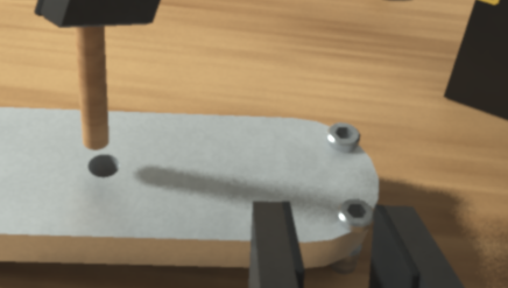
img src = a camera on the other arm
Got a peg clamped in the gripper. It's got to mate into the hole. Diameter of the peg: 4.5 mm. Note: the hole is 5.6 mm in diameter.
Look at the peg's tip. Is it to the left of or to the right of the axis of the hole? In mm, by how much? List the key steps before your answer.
Leading end at (96, 142), hole at (103, 165)
Gap along the axis ≈ 6.0 mm
Pushed straight in, it lands at (97, 166)
Its miss has a component of 6.5 px to the left
Scale that way ≈ 5.69 px/mm
Offset = 6.5 / 5.69 = 1.1 mm
Answer: Left, 1.1 mm
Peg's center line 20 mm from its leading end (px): (91, 54)
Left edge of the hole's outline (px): (88, 166)
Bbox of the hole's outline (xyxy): [88, 154, 119, 177]
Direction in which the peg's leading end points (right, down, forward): [-0.07, 0.73, 0.68]
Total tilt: 0°
